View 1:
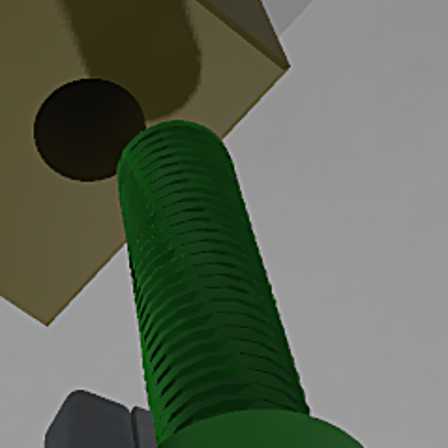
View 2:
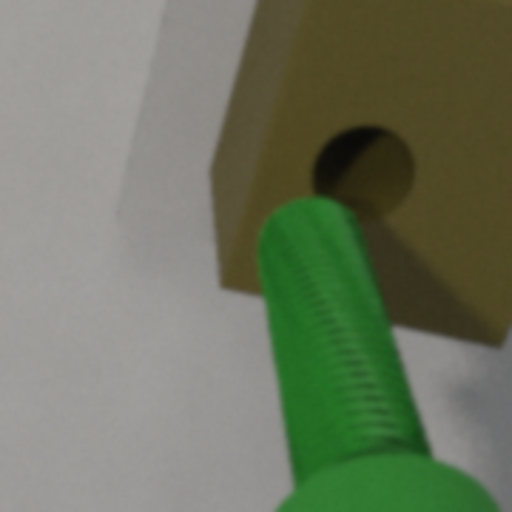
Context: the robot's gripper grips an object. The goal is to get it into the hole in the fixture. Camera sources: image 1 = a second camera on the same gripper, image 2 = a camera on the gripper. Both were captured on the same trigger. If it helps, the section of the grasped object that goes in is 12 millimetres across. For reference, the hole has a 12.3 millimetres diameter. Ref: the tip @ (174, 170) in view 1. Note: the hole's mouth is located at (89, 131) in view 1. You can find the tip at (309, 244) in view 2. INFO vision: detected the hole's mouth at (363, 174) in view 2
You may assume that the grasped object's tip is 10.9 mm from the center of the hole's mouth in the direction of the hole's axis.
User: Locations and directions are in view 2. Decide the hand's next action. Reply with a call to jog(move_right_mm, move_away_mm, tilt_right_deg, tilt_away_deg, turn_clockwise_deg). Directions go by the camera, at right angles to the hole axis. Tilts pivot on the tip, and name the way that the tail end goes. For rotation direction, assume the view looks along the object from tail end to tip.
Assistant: jog(8.1, -1.2, 0, 0, 0)
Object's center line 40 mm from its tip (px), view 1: (224, 399)
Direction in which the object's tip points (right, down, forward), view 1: [-0.01, -0.53, 0.85]
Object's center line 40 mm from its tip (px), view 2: (357, 448)
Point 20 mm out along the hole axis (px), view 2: (389, 248)
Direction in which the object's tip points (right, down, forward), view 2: [-0.01, -0.53, 0.85]
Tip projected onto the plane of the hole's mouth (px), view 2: (299, 205)
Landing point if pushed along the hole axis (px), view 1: (164, 126)

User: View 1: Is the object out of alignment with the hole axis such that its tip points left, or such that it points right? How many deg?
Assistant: 0°
